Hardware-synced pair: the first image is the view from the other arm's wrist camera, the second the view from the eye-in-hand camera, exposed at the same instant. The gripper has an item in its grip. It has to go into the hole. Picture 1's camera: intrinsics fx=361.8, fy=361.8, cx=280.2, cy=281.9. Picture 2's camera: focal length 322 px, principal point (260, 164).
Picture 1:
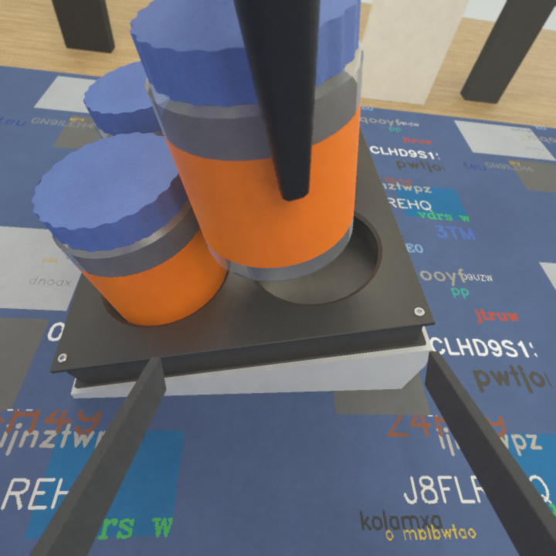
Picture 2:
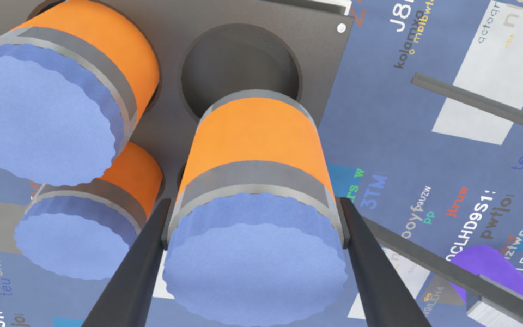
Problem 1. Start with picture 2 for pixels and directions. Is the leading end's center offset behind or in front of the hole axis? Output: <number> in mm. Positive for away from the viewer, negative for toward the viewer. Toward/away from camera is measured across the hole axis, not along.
15.6
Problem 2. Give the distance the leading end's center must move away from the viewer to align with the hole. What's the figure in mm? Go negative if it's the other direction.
-15.6
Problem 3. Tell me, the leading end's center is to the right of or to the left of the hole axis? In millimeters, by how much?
right, 9.9 mm
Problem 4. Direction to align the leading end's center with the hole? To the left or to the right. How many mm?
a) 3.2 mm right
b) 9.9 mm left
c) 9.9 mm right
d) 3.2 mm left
b
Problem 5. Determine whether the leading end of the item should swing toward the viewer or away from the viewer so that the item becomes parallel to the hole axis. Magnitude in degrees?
toward, 1°
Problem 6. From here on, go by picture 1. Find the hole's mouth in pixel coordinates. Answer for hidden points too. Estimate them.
(312, 248)
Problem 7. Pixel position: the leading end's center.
(279, 226)
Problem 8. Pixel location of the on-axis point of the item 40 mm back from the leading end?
(265, 143)
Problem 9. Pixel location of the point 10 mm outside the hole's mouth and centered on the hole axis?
(311, 235)
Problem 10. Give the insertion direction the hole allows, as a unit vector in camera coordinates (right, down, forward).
[0.13, 0.59, 0.80]
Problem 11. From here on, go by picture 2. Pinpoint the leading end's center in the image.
(257, 143)
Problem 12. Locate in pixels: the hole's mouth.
(240, 88)
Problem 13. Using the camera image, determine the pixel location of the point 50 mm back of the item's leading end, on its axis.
(256, 214)
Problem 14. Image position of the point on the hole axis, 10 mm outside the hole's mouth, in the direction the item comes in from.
(239, 97)
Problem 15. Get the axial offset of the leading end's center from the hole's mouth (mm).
30.5 mm
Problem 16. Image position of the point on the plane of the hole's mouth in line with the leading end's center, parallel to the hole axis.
(256, 113)
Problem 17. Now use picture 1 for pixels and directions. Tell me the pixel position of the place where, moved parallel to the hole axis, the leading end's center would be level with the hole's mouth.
(286, 270)
